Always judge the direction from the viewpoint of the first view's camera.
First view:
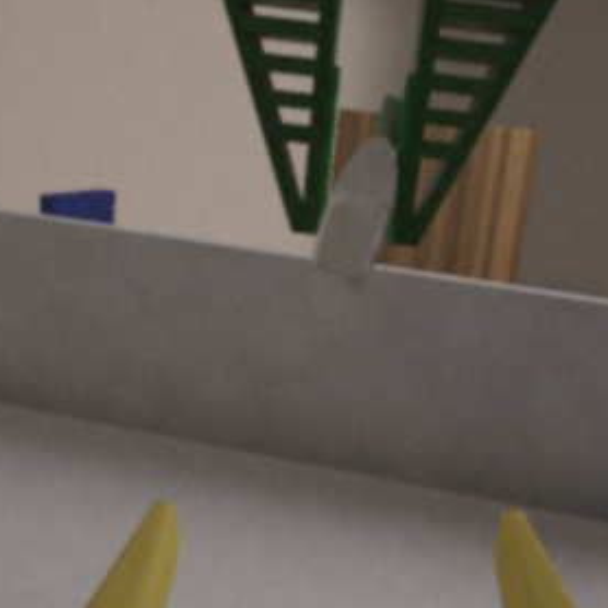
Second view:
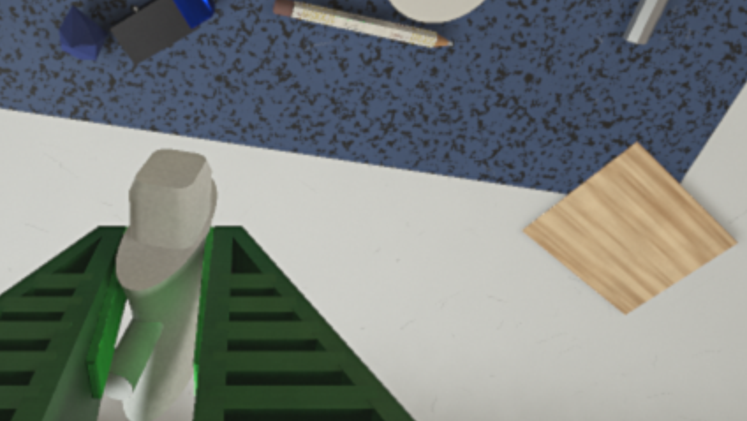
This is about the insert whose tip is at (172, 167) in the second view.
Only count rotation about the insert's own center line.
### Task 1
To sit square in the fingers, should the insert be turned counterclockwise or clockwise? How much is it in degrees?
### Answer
counterclockwise, 11.5°

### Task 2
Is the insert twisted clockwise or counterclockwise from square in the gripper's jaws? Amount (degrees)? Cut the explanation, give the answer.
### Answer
clockwise, 11.5°
